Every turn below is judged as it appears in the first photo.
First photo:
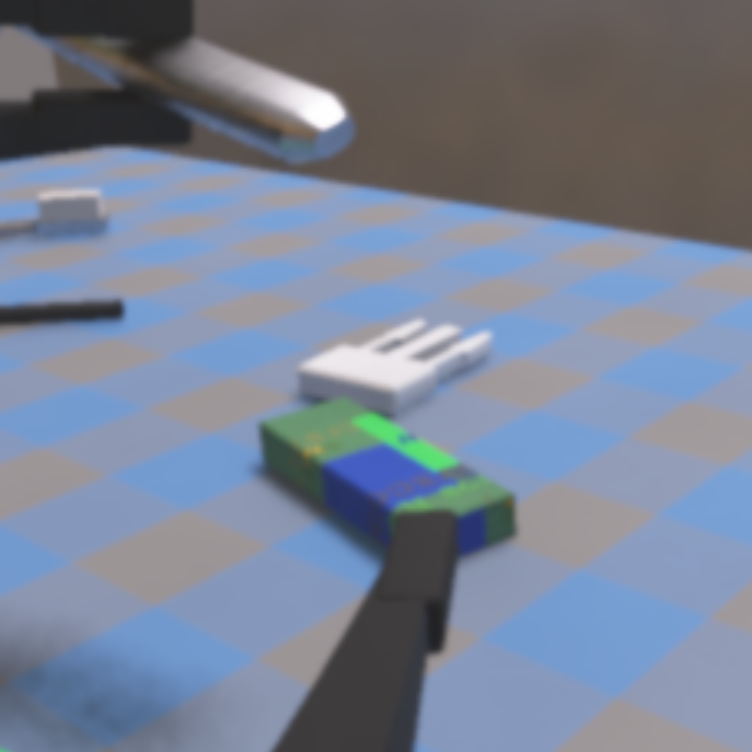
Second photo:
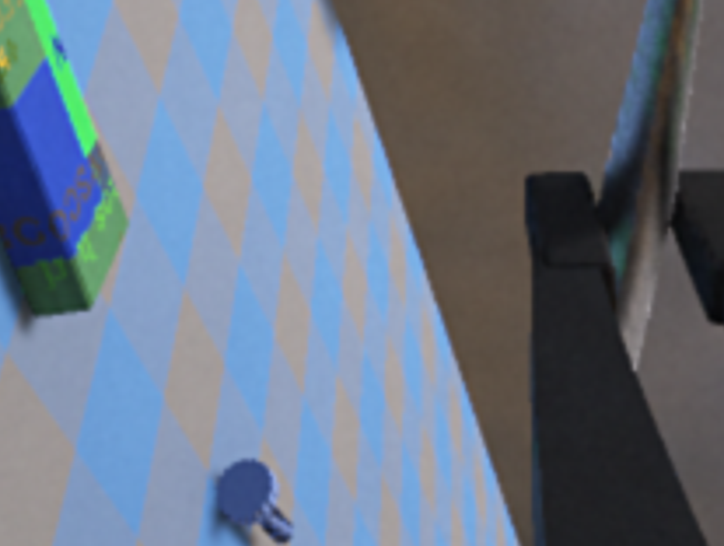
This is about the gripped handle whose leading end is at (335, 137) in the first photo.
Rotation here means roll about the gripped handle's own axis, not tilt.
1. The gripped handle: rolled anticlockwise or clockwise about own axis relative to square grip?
anticlockwise
